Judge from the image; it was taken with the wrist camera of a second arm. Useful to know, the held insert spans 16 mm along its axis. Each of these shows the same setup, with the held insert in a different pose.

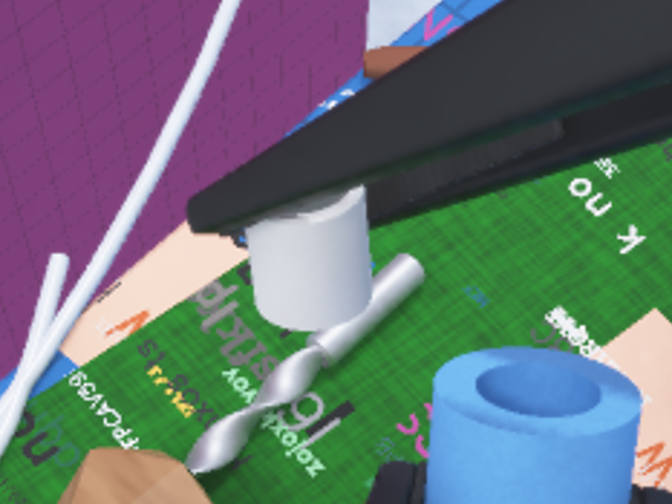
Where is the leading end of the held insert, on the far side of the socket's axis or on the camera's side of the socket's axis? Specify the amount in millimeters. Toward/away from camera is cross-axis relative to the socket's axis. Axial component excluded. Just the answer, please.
far side, 14 mm

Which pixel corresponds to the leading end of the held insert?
(314, 294)

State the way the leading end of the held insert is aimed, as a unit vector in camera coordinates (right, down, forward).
[0.01, 0.77, 0.64]

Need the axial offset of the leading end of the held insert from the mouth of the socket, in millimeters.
4 mm

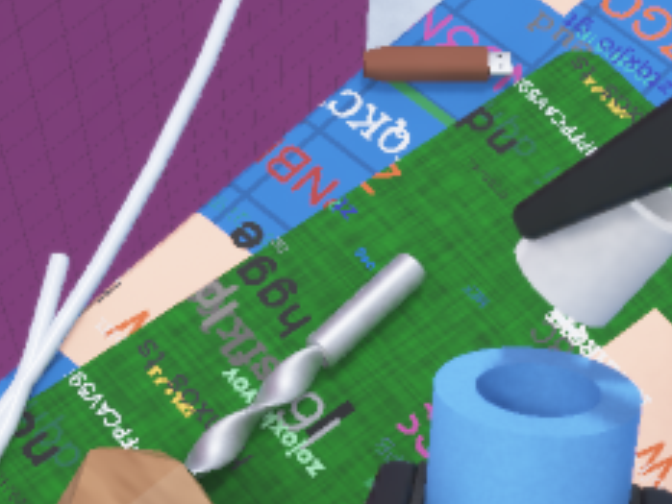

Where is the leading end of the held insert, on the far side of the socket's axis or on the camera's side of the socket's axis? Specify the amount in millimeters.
far side, 9 mm

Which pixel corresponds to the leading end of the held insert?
(562, 283)

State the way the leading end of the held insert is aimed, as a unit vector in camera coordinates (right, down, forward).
[-0.62, 0.67, 0.42]

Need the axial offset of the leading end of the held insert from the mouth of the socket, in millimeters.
10 mm

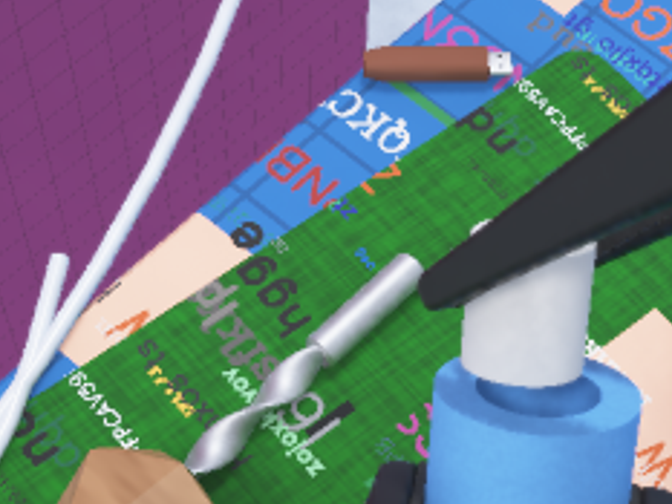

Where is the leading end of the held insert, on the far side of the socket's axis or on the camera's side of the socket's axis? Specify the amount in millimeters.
far side, 1 mm

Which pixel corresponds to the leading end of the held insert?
(521, 363)

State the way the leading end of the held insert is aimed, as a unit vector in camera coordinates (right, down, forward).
[-0.09, 0.93, 0.35]

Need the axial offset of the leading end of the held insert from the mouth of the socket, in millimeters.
3 mm

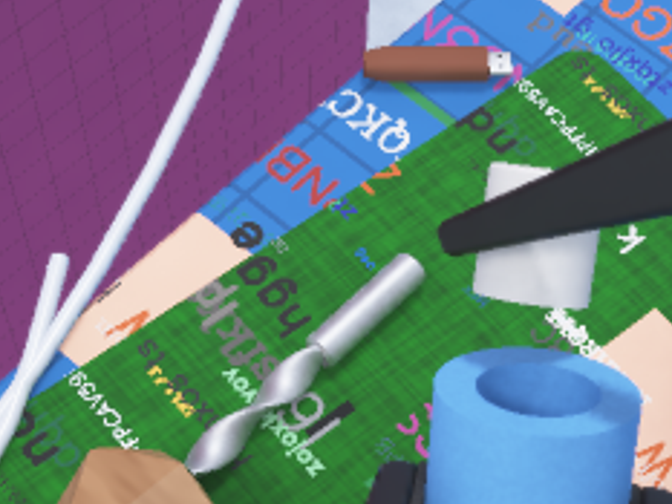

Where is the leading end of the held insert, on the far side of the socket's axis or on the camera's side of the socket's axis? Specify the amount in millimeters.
far side, 13 mm

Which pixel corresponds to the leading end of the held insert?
(530, 298)

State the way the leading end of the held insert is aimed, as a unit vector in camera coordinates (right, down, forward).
[-0.14, 0.98, 0.13]

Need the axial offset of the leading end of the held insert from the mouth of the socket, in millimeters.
6 mm

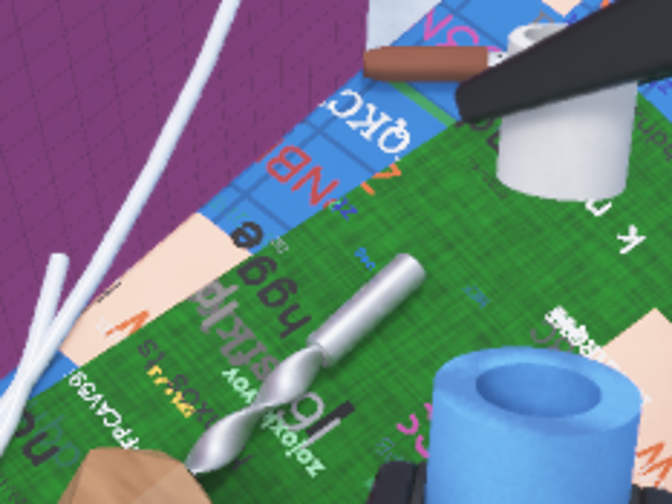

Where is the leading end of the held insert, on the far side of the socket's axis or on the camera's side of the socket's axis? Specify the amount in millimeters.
0 mm

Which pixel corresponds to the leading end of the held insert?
(561, 179)

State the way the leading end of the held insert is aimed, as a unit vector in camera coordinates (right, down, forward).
[-0.10, 0.91, 0.40]

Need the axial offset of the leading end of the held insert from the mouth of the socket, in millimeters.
26 mm

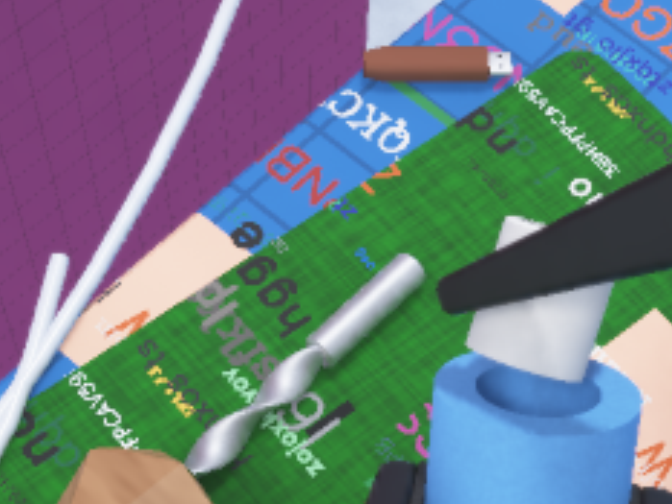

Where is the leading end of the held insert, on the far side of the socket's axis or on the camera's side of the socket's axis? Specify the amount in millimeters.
far side, 2 mm

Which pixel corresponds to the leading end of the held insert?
(524, 362)

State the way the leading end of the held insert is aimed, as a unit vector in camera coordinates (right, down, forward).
[-0.30, 0.95, 0.12]

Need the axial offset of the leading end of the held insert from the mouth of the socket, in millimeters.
3 mm

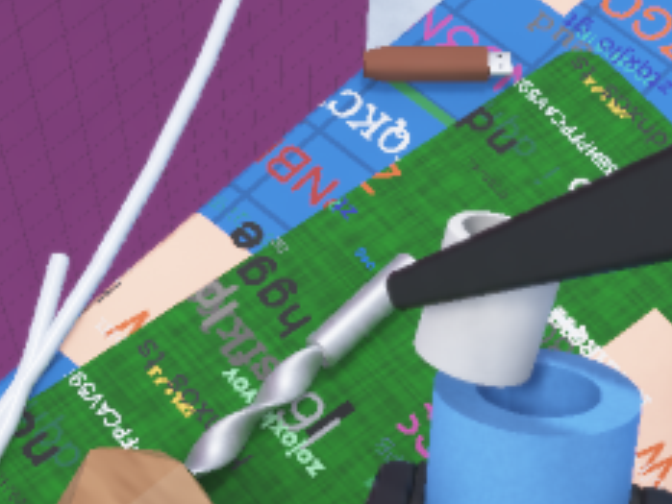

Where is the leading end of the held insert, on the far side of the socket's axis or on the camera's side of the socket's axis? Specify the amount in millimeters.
far side, 3 mm

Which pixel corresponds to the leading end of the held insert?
(472, 357)

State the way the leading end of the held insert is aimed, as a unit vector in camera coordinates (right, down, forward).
[-0.28, 0.88, 0.39]

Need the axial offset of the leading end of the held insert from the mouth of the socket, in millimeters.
2 mm
